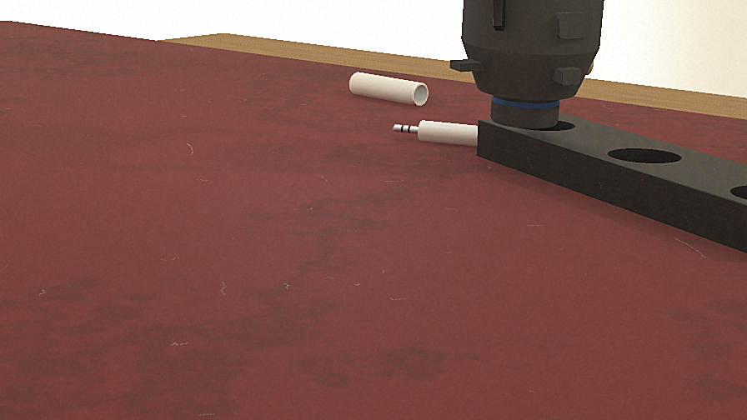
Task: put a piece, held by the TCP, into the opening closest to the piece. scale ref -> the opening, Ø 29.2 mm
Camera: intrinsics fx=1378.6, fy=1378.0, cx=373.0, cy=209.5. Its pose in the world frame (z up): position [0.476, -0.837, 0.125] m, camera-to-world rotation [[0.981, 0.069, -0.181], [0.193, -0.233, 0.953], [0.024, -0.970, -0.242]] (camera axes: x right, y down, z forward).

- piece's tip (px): (524,121)
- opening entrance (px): (541,124)
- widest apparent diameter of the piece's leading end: 64 px
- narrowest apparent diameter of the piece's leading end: 14 px
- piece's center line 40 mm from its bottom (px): (531,27)
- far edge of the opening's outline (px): (542,119)
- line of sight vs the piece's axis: 78 degrees
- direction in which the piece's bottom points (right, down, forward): [-0.05, 0.96, 0.28]
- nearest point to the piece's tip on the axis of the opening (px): (542,113)
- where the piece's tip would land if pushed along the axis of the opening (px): (523,132)
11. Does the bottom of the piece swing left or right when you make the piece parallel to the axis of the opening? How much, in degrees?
right, 2 degrees
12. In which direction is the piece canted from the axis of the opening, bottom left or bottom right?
left
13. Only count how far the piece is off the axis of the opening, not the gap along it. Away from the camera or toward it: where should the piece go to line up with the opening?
Away from it
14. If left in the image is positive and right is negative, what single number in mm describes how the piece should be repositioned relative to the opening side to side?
-7.8 mm
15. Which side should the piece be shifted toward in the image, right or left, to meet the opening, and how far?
Right, 7.8 mm
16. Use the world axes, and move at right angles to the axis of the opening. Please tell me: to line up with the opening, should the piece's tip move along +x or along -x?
+x
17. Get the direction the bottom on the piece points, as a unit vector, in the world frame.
[-0.03, 0.04, -1.00]
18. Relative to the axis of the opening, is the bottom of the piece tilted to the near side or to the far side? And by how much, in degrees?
far side, 2 degrees
